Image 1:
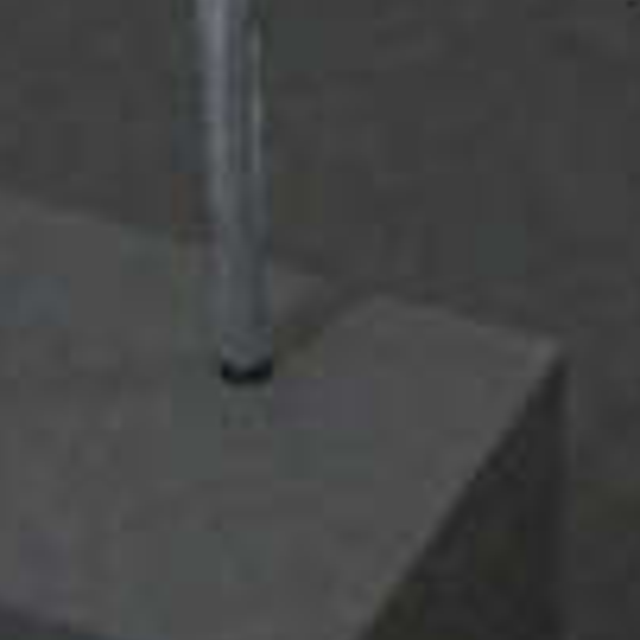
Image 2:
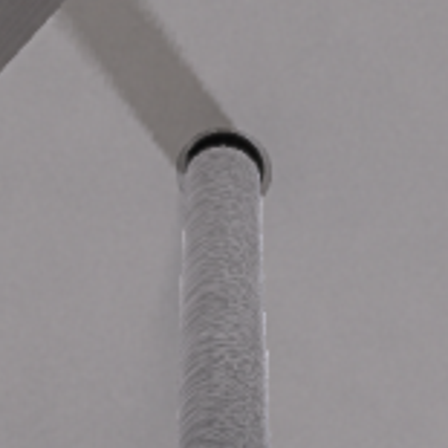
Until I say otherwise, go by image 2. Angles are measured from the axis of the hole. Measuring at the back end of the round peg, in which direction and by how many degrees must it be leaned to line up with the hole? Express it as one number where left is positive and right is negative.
+2°
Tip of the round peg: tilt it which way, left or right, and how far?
2° to the right
